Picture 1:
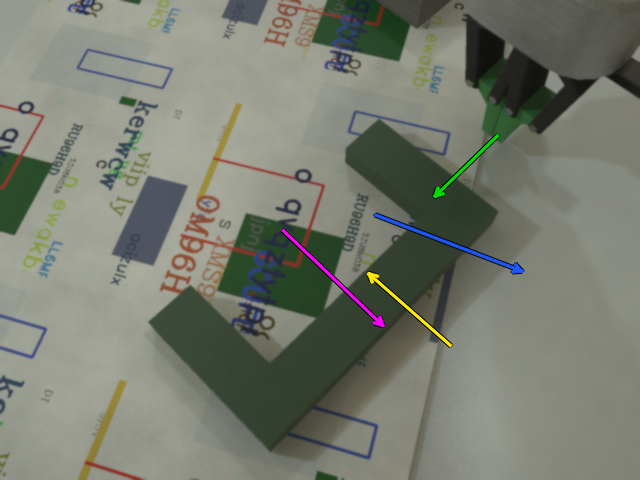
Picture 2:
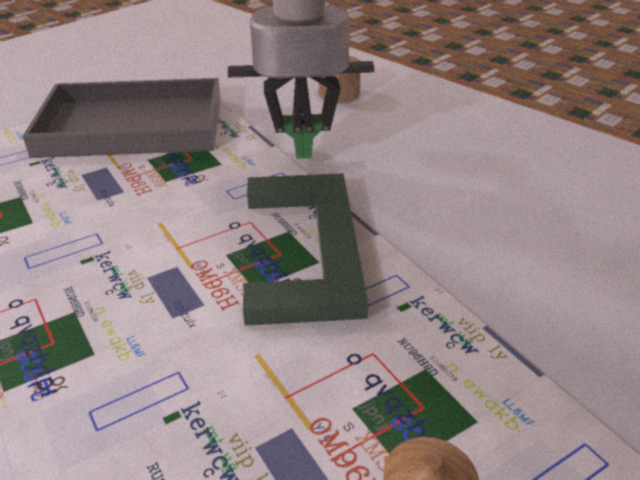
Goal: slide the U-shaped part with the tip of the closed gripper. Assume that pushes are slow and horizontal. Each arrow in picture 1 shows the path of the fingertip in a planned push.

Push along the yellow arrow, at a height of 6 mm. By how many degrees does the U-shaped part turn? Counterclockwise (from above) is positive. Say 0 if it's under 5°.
6
